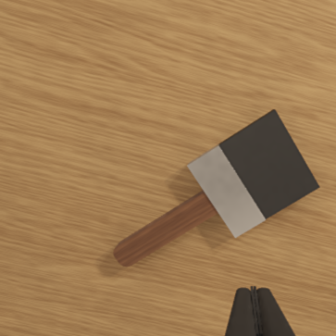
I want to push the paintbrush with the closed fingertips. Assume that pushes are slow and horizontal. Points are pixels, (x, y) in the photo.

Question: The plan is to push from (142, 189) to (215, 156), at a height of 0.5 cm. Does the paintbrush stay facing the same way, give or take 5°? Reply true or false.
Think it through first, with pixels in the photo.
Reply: In the photo, it goes mostly right.
The center of mass is at (224, 192).
The push's line passes above the center of mass.
Pushing right, above the center of mass, turns it clockwise.
Answer: false
